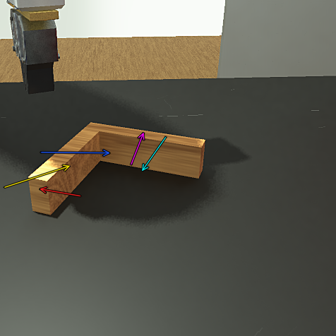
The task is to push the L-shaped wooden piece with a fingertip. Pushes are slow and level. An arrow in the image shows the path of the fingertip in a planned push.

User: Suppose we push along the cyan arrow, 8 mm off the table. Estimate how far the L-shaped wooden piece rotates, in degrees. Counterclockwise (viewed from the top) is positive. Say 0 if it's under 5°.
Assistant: -31
